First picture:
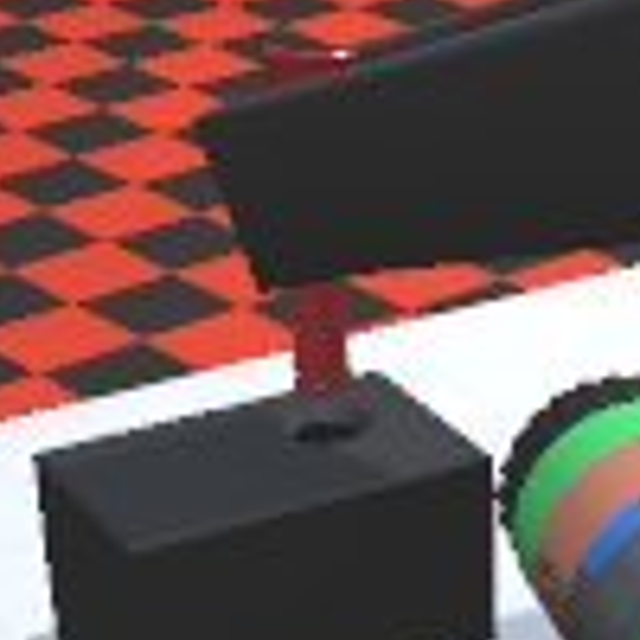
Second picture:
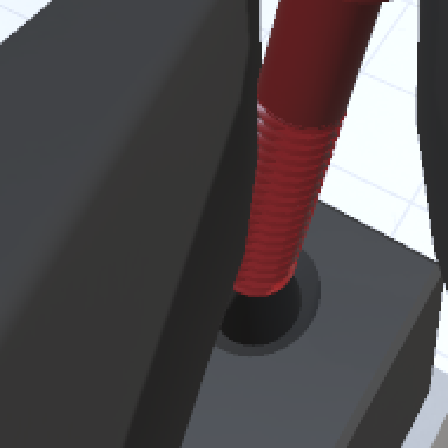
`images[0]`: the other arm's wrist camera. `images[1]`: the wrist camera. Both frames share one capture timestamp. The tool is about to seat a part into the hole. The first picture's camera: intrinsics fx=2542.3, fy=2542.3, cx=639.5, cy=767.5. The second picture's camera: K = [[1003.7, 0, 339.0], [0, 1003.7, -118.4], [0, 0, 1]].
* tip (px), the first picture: (322, 388)
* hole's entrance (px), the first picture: (326, 422)
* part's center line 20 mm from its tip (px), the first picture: (316, 233)
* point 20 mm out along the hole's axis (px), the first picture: (317, 280)
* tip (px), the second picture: (253, 261)
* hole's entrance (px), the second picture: (255, 291)
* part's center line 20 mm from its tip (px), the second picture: (297, 110)
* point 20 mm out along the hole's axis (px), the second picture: (242, 169)
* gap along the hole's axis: 0.49 cm
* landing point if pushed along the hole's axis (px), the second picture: (255, 288)
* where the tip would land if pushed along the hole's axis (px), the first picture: (324, 422)

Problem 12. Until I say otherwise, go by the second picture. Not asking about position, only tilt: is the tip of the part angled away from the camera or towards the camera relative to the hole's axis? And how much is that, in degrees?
5.3 deg towards

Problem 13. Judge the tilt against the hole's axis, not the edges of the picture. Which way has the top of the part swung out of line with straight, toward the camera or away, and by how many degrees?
Away from the camera, 5.3°

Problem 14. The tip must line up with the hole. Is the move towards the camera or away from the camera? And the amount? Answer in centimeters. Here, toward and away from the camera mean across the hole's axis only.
0.03 cm towards

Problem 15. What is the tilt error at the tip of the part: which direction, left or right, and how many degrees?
Left, 14.4°

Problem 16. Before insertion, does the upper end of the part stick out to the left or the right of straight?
right

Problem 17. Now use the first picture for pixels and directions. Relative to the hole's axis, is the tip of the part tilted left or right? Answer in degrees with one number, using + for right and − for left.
-1.4

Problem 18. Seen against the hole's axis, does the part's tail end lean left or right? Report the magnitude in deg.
1.4 deg right
